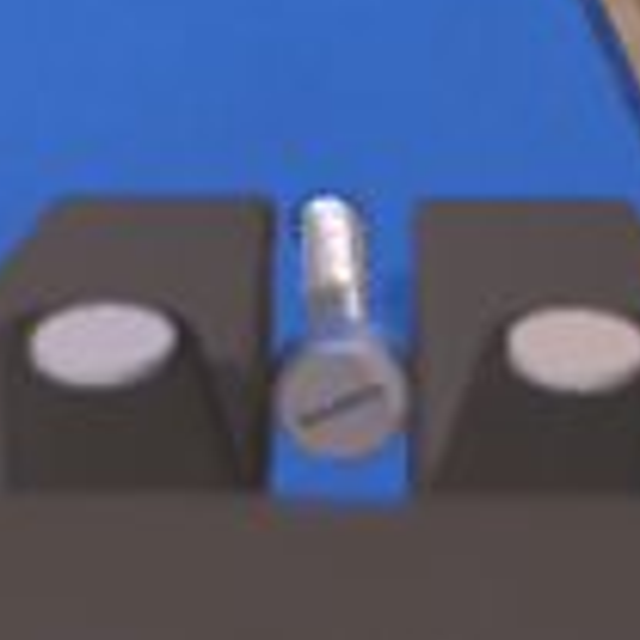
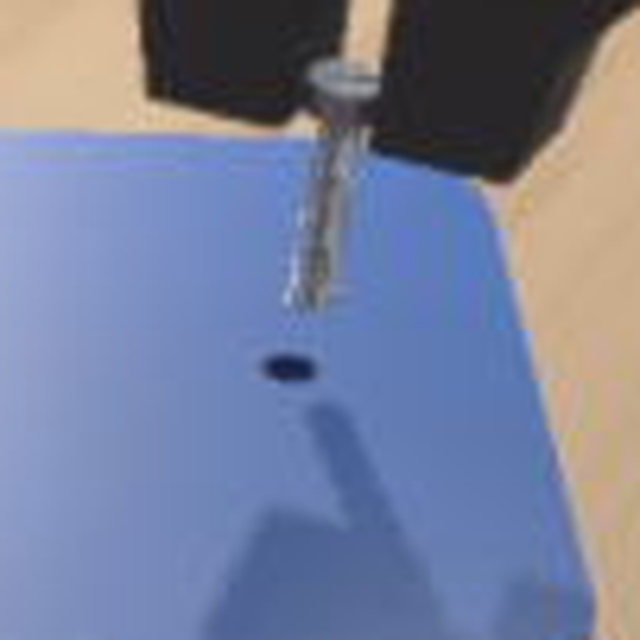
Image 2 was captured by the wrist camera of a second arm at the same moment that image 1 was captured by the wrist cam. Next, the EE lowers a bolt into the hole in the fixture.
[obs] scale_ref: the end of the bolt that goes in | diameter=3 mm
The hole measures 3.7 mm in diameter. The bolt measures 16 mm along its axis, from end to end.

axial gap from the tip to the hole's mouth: 4.0 mm
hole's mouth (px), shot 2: (289, 368)
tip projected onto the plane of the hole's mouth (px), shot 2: (303, 353)

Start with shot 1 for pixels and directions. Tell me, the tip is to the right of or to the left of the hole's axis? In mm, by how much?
0.0 mm
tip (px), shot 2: (309, 301)
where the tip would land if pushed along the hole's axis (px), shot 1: (331, 183)
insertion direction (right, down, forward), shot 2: [0.00, 0.84, 0.55]
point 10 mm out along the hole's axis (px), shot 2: (305, 236)

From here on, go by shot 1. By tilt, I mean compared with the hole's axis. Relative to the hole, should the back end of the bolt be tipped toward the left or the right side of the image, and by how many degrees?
Toward the left side, 2.3 degrees

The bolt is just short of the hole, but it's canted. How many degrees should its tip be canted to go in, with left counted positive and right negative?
-2.3°
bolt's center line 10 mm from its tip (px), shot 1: (336, 329)
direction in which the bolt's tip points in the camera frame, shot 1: [-0.05, -0.30, 0.95]
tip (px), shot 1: (330, 224)
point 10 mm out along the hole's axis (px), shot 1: (326, 336)

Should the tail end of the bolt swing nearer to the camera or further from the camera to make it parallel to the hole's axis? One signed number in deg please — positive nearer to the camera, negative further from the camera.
-3.6

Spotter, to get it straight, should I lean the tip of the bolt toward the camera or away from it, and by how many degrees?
Toward the camera, 3.6°
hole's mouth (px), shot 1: (329, 224)

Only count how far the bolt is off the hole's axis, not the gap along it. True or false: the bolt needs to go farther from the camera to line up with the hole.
True

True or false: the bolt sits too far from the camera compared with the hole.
False
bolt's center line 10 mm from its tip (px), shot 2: (334, 164)

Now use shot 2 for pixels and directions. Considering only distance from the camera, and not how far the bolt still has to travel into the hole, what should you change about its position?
Move it closer to the camera
